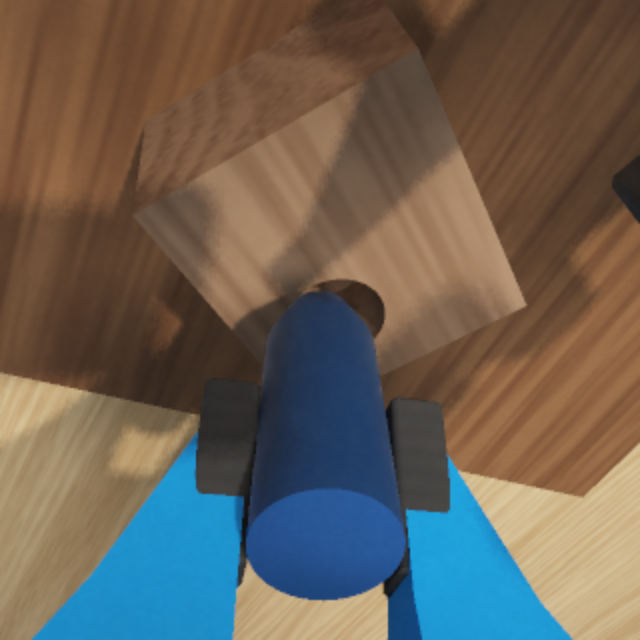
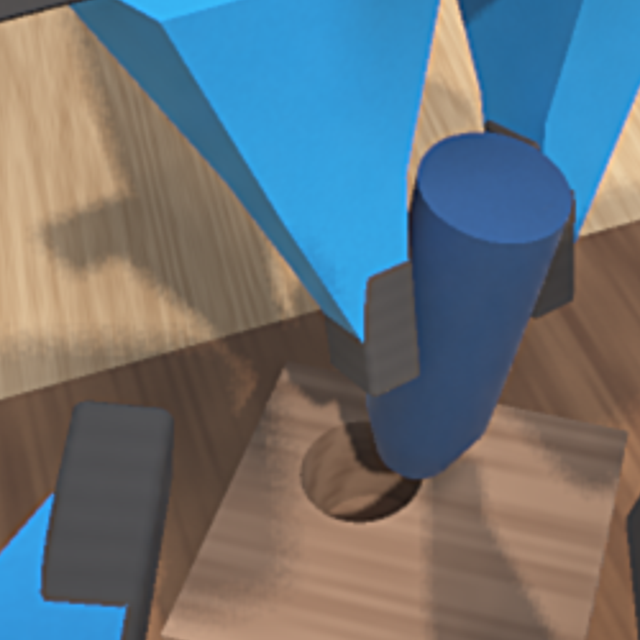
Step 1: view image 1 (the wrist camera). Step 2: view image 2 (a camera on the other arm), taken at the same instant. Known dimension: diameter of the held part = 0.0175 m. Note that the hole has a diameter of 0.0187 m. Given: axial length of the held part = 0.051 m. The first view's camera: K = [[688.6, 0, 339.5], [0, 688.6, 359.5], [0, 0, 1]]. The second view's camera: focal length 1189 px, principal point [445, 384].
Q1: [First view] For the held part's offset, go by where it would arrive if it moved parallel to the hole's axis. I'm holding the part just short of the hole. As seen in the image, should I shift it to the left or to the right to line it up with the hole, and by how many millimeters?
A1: To the right, 3.1 mm

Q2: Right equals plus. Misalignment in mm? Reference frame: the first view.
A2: -3.1 mm

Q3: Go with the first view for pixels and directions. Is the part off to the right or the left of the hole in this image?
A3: The left

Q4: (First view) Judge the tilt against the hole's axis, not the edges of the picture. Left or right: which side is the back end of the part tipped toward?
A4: Left

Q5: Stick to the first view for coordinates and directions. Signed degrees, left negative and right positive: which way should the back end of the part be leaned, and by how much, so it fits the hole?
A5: +4.8°

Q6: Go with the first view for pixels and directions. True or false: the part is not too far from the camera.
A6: True

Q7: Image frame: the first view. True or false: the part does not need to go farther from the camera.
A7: False

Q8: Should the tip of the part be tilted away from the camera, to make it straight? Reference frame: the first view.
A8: No

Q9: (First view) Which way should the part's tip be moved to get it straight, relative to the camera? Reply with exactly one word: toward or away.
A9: toward

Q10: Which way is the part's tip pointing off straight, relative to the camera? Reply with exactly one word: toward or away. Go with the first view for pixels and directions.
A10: away
